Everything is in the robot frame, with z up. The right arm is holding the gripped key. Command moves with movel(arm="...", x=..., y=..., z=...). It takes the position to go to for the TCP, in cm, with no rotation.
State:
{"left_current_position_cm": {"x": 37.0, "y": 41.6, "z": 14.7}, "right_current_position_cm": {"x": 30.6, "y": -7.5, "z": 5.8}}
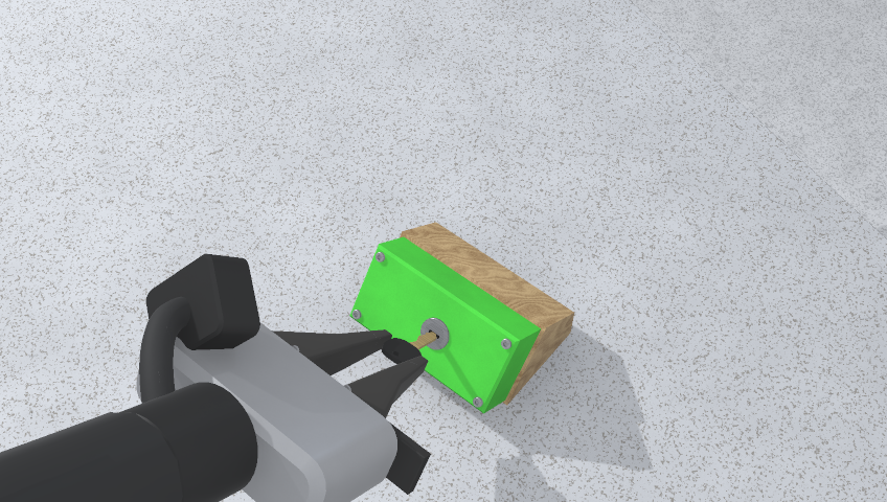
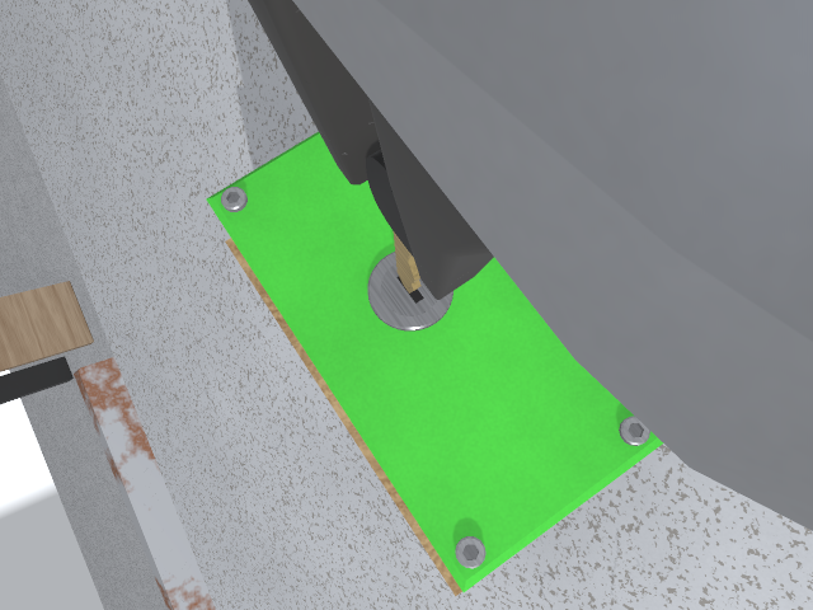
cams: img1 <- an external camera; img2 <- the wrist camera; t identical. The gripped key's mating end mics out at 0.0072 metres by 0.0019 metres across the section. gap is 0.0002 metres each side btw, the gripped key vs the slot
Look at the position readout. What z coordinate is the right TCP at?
5.8 cm
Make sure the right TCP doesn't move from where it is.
movel(arm="right", x=30.6, y=-7.5, z=5.8)
